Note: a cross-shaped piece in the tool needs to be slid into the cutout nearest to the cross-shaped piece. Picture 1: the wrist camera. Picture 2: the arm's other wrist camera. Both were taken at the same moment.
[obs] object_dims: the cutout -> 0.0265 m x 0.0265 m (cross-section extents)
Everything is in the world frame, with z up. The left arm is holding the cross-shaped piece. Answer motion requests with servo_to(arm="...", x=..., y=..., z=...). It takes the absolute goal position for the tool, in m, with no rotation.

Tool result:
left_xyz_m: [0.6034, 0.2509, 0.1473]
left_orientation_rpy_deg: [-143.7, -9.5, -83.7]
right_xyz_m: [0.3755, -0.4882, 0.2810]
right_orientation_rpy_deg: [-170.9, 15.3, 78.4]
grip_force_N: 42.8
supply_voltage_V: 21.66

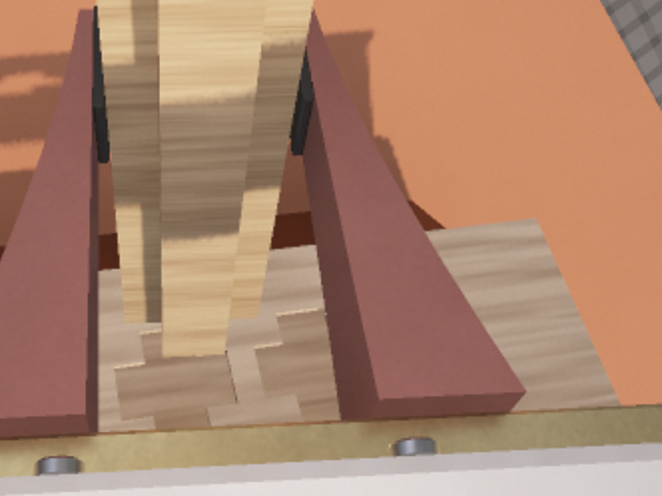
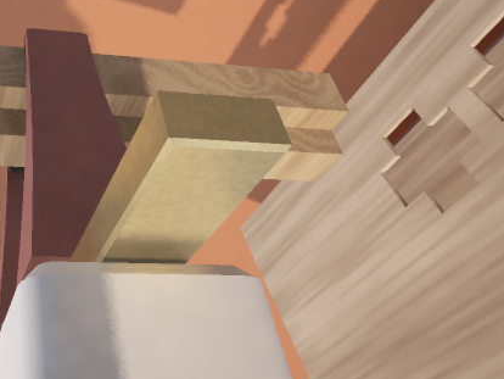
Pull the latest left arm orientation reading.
[-143.7, -9.5, -83.7]
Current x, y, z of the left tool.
[0.6034, 0.2509, 0.1473]
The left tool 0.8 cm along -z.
servo_to(arm="left", x=0.6034, y=0.2509, z=0.1393)
